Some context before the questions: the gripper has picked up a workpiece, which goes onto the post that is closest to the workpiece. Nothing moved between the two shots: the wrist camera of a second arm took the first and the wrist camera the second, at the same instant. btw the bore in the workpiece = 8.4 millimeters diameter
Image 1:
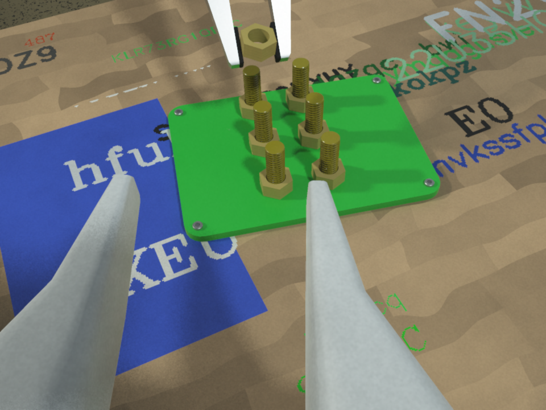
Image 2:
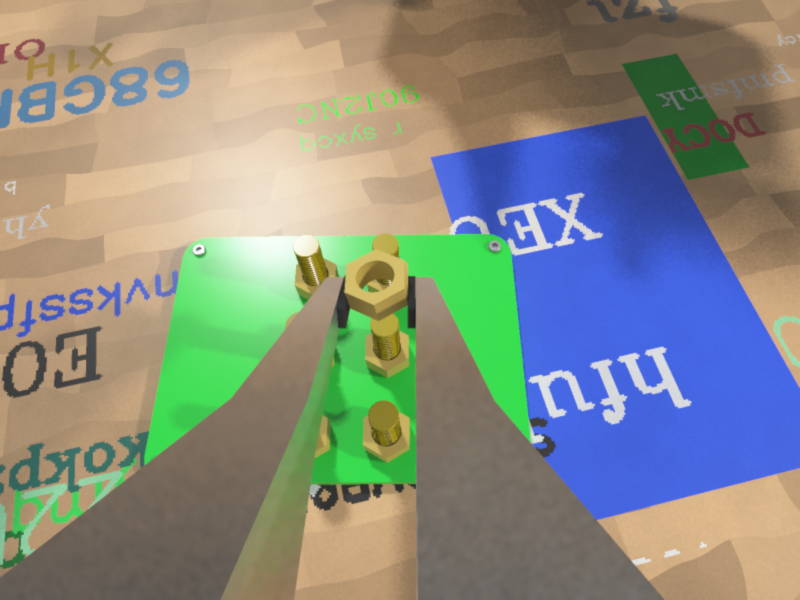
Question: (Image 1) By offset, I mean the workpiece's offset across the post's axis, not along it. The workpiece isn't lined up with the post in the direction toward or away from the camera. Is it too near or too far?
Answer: Too far
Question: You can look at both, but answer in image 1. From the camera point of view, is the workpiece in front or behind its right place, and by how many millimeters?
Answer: Behind, 4.0 mm
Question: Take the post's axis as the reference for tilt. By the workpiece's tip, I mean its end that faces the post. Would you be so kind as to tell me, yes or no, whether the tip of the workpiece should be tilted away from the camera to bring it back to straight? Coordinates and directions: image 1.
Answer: No
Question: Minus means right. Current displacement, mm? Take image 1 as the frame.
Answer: 0.8 mm
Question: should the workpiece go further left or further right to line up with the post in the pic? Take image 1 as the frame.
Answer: further right
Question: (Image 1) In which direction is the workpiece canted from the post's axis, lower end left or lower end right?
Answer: Left
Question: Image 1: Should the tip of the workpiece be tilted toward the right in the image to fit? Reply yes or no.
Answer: yes
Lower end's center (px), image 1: (257, 49)
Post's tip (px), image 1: (262, 106)
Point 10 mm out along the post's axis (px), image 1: (261, 87)
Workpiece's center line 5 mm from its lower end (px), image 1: (258, 39)
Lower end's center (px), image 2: (379, 293)
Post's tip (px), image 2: (384, 323)
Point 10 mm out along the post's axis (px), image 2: (382, 307)
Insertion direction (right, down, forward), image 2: [0.02, 0.44, 0.90]
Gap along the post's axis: 26.0 mm
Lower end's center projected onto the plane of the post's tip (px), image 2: (384, 337)
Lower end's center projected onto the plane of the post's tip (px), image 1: (260, 100)
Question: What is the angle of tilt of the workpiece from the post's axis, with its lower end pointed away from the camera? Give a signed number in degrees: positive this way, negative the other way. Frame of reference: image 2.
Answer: -8
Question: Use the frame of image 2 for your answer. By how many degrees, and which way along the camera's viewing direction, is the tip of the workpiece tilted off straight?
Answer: 8° toward the camera
